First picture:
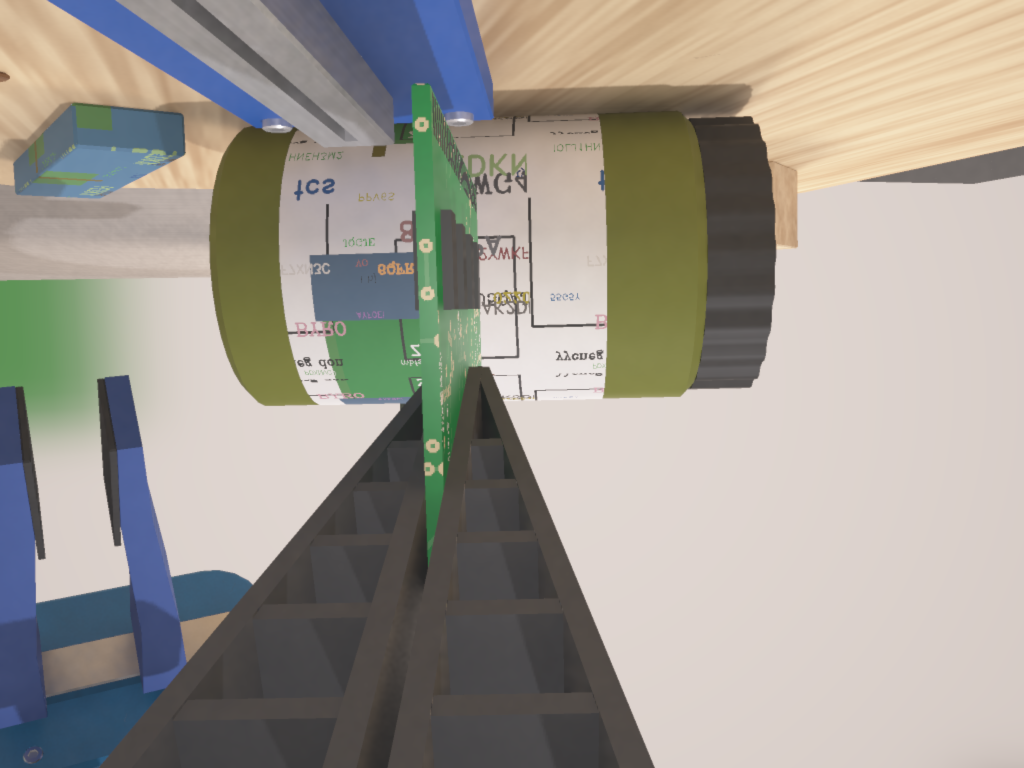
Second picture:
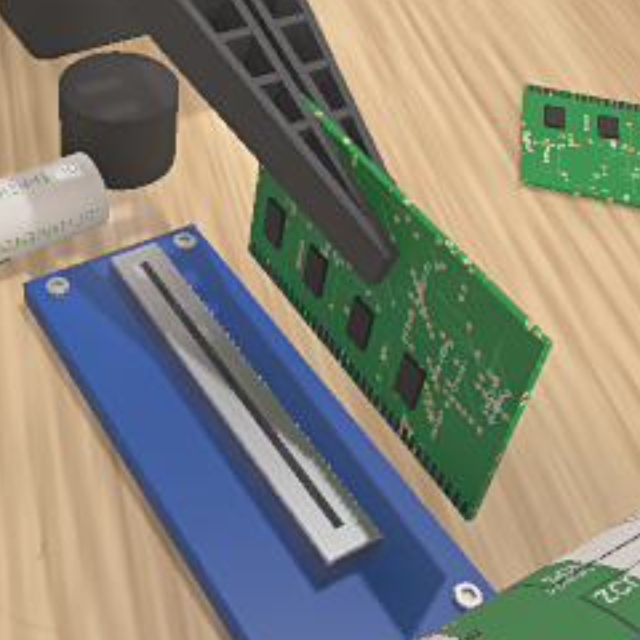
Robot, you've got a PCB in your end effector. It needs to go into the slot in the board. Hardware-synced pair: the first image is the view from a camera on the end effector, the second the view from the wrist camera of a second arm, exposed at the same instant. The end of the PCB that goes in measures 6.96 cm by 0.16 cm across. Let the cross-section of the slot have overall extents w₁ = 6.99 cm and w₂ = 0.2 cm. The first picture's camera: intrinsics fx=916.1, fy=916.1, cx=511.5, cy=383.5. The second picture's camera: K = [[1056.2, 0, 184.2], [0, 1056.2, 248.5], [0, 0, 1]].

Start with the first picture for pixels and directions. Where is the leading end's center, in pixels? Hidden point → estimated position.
(453, 152)
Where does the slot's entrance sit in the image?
(283, 83)
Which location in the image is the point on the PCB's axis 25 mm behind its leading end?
(460, 357)
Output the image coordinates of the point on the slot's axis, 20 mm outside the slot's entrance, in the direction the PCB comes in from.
(291, 267)
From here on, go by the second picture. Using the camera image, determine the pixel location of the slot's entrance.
(230, 380)
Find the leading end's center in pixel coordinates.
(348, 370)
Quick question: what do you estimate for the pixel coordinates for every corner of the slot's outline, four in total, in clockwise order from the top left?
(140, 267), (149, 264), (341, 520), (331, 524)
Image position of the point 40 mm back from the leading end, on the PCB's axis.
(389, 206)
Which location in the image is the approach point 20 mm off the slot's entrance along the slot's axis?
(240, 307)
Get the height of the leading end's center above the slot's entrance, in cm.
0.6 cm
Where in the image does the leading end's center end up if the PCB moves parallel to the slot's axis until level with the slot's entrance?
(343, 391)
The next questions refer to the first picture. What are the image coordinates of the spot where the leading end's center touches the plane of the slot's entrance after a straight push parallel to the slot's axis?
(452, 102)
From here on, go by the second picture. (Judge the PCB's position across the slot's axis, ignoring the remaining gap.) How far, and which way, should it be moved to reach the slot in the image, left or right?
21 mm left
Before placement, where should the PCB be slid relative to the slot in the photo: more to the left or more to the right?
It should be slid more to the left.
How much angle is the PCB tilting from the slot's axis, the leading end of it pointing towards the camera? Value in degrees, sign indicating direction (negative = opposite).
0
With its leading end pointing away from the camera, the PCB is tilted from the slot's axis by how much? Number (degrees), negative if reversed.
0
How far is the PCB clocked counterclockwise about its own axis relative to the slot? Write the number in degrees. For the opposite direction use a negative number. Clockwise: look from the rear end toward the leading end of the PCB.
-1
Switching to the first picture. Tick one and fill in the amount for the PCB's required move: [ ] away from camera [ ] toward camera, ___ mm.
Toward camera, 8 mm
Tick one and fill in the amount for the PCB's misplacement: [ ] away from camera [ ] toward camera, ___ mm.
Away from camera, 8 mm
